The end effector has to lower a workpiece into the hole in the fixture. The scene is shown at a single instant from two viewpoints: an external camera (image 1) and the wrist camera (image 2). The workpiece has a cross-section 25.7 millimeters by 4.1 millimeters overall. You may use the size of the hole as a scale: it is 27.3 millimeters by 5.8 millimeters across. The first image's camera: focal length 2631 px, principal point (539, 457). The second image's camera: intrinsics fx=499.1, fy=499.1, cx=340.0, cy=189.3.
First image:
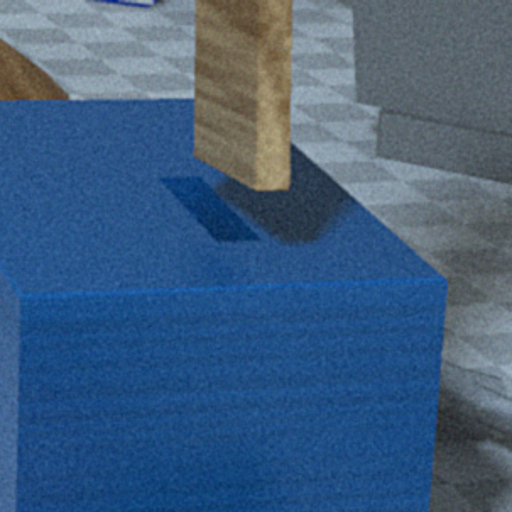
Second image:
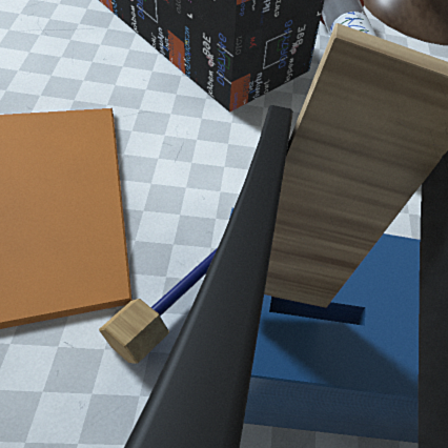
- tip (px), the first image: (239, 173)
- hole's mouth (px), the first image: (208, 207)
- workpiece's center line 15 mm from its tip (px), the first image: (241, 48)
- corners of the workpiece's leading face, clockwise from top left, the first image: (193, 157), (225, 157), (289, 190), (255, 191)
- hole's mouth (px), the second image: (318, 309)
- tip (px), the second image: (281, 291)
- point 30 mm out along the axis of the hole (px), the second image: (341, 255)
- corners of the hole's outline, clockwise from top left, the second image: (272, 293), (365, 307), (365, 325), (269, 312)
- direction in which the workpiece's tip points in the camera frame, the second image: [-0.34, 0.59, 0.74]
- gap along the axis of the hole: 0.008 m
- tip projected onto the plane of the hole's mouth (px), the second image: (277, 304)
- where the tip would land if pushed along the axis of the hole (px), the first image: (236, 235)
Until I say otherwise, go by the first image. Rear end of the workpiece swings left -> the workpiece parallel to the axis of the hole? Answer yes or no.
no
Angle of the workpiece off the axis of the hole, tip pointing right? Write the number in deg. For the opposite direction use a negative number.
2.1
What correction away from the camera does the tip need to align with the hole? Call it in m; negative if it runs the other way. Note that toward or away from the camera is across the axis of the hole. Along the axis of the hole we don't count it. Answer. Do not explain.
0.011
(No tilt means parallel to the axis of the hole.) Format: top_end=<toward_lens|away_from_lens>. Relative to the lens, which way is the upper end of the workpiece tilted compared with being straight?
top_end=away_from_lens
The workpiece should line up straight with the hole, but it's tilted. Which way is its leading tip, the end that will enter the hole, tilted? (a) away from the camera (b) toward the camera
b
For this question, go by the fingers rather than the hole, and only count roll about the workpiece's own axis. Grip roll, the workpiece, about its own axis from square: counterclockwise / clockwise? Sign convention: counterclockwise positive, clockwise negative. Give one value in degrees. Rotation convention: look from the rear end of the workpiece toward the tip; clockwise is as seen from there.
0.0
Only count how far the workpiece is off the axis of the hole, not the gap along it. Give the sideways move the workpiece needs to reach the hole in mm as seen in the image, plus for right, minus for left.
-4 mm
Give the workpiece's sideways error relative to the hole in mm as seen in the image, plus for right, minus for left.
+4 mm
